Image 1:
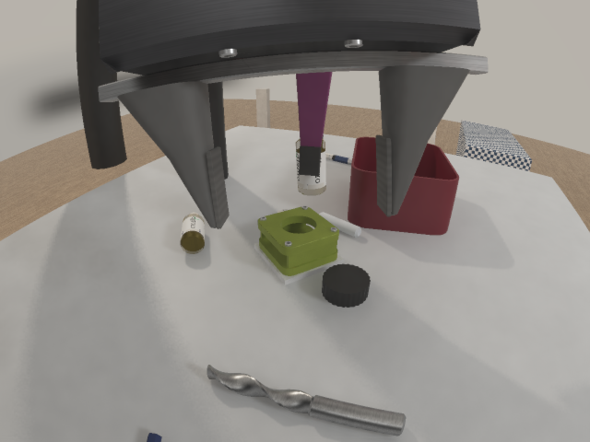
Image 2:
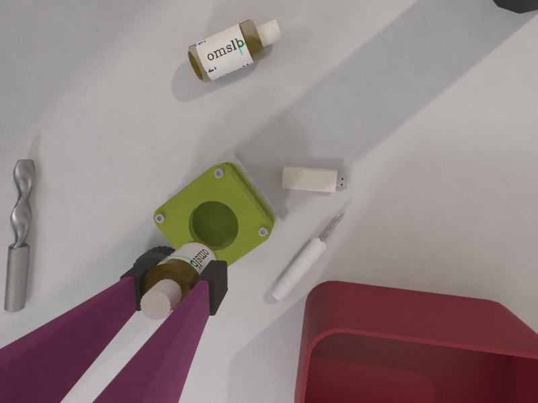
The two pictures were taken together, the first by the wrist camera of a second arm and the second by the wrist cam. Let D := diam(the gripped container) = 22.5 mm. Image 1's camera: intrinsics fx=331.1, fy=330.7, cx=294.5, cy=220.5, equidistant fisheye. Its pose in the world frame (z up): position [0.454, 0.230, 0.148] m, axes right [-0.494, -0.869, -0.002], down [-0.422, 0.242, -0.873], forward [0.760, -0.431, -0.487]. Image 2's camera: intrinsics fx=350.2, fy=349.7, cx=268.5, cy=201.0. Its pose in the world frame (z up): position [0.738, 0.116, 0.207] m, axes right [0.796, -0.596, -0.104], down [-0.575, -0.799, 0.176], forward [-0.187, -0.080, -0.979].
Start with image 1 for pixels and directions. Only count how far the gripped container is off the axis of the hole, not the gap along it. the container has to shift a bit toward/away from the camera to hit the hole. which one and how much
away, 0.9 mm
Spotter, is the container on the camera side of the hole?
Yes
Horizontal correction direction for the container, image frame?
left
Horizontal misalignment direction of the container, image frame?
right
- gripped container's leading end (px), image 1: (312, 191)
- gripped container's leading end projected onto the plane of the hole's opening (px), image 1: (311, 225)
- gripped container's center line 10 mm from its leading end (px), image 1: (311, 179)
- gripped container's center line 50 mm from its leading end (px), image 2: (160, 300)
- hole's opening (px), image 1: (298, 224)
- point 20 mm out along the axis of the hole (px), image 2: (203, 235)
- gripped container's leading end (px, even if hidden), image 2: (198, 261)
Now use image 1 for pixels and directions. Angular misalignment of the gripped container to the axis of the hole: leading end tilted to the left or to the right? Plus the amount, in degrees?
right, 3 degrees
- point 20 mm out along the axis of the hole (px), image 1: (298, 203)
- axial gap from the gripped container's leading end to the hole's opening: 0.0311 m
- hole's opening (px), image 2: (213, 226)
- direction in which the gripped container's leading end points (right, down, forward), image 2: [0.08, -0.13, 0.99]
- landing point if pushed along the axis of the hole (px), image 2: (213, 243)
